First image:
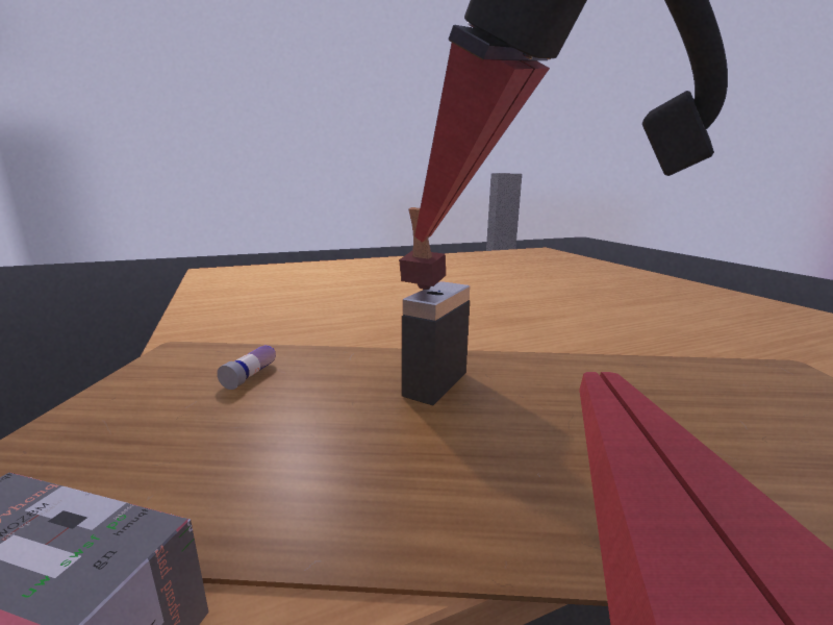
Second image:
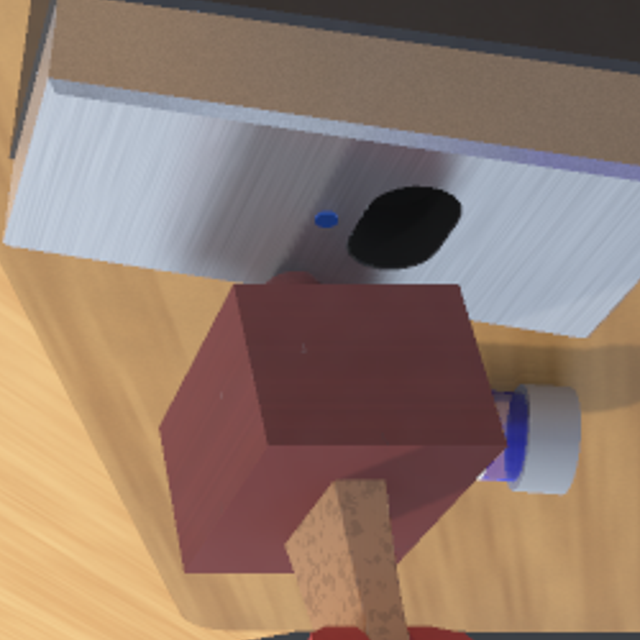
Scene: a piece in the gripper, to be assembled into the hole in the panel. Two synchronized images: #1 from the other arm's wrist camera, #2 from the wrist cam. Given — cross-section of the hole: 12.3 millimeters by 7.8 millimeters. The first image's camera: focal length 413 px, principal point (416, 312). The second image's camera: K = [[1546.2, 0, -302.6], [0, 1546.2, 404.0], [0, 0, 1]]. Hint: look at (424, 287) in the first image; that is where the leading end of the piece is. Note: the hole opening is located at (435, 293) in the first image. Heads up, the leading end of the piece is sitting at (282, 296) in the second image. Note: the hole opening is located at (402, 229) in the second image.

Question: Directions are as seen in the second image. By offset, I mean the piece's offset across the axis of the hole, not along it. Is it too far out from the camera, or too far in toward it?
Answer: Too far out from the camera, 9.2 mm.
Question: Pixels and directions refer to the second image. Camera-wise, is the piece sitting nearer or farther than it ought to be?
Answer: farther
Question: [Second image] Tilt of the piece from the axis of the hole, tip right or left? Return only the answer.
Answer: left
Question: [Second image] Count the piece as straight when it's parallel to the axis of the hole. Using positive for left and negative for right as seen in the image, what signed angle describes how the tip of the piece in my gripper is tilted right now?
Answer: 11°
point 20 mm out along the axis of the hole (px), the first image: (435, 265)
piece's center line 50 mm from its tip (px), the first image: (419, 220)
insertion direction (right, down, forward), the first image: [-0.01, 0.95, 0.31]
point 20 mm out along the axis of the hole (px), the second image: (406, 415)
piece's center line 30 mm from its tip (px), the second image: (347, 574)
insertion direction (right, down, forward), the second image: [0.20, -0.85, 0.48]
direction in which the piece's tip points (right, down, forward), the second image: [0.00, -0.86, 0.51]
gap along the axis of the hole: 0.7 mm
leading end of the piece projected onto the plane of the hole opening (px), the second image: (282, 290)
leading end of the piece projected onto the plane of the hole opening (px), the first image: (424, 288)
